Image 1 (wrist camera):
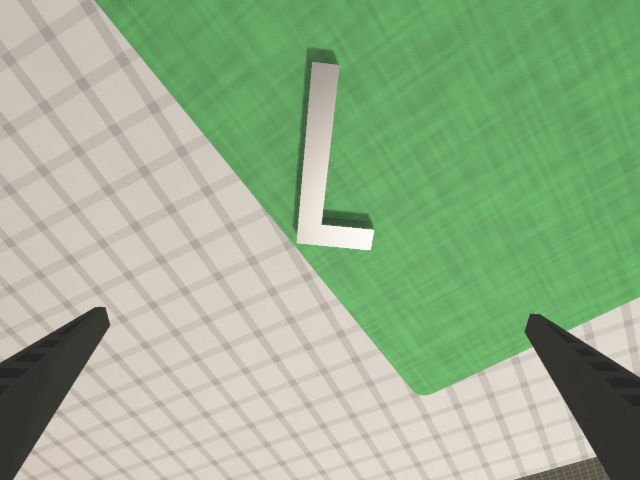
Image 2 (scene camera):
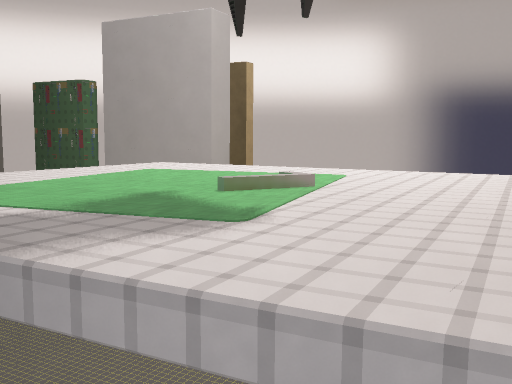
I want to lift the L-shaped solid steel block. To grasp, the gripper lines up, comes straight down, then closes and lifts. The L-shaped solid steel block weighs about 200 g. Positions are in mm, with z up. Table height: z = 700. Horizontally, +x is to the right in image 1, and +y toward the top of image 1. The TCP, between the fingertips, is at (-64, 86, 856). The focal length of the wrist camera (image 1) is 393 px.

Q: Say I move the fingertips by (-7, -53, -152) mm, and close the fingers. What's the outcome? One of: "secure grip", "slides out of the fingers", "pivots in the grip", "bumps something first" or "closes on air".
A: slides out of the fingers

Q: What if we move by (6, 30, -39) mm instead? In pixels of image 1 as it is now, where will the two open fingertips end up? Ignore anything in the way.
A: (167, 157) and (508, 163)

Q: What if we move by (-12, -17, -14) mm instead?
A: (103, 332) and (450, 337)
